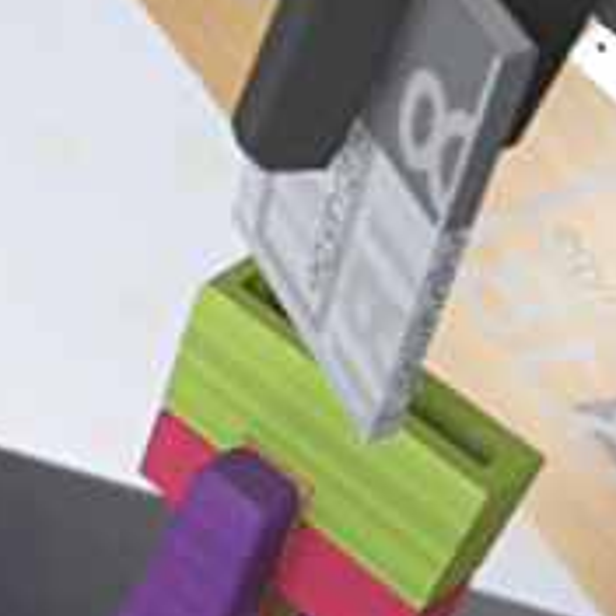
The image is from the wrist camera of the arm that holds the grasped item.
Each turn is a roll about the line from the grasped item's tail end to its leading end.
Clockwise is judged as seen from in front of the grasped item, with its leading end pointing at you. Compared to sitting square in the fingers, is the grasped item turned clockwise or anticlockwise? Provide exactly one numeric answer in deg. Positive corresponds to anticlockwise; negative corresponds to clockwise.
-11

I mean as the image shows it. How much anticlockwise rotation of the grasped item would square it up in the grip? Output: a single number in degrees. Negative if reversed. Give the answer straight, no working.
-11

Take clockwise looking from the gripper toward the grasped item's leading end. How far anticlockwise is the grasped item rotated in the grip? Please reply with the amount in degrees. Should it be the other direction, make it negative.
+11
